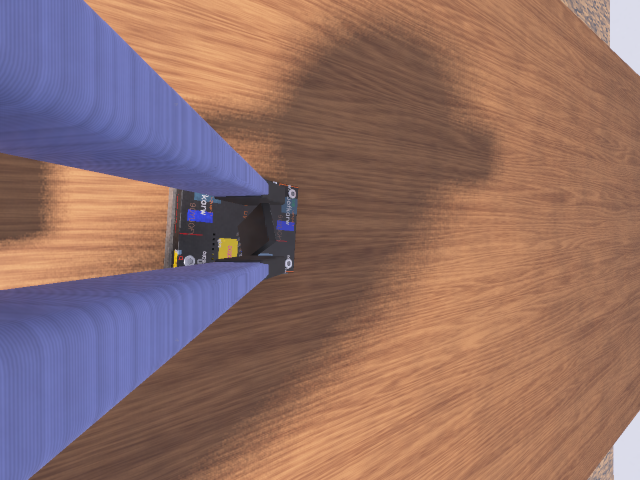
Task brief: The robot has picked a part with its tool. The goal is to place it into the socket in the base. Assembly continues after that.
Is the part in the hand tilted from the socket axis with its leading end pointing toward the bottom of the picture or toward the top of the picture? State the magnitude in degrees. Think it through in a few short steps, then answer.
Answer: Leading end at (238, 248)
30 mm back along its center line: (266, 223)
If it were straight, that would be at (274, 250)
The difference has a component of 25.7 px toward the top of the picture
At about 2.55 px/mm, that's 25.7 / 2.55 = 10.1 mm
Its rear end leans asin(10.1 / 30) = 20° that way, so its leading end points toward the bottom of the picture
Answer: 20 deg down
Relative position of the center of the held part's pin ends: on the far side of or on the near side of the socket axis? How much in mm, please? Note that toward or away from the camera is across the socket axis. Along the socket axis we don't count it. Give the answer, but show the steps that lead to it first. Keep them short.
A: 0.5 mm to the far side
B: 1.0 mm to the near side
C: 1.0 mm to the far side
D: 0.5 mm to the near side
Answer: Leading end at (238, 248), socket at (213, 246)
Gap along the axis ≈ 25.7 mm
Pushed straight in, it lands at (215, 246)
Its miss has a component of 1.8 px to the far side
Scale that way ≈ 1.86 px/mm
Offset = 1.8 / 1.86 = 1.0 mm
Answer: C
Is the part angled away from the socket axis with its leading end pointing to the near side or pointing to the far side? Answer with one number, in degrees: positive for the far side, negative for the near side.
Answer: 7
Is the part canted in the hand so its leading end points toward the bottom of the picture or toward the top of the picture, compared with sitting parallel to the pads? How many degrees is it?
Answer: 20 deg down
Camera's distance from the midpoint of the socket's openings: 18.1 cm
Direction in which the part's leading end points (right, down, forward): [-0.55, 0.33, 0.77]
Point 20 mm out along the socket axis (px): (231, 247)
